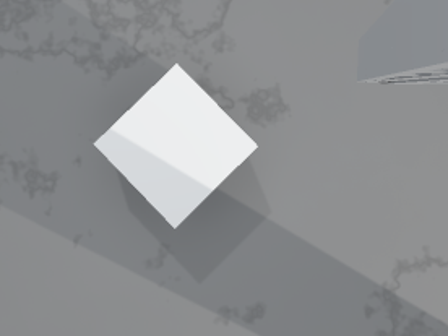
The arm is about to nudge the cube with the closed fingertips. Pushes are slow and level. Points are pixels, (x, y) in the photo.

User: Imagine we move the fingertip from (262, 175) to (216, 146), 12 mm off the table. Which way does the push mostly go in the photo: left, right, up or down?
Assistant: left

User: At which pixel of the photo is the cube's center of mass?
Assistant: (175, 143)

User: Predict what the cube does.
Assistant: It slides, and turns counterclockwise by about 15° (seen from above).
